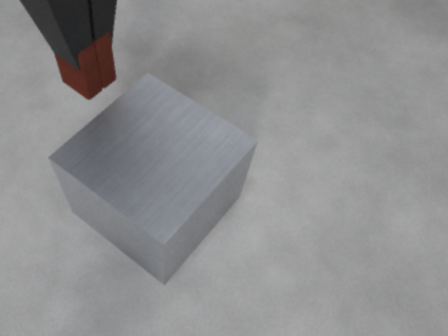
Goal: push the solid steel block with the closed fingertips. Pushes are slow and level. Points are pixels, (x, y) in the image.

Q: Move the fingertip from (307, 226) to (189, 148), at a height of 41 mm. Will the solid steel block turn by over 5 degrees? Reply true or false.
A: true
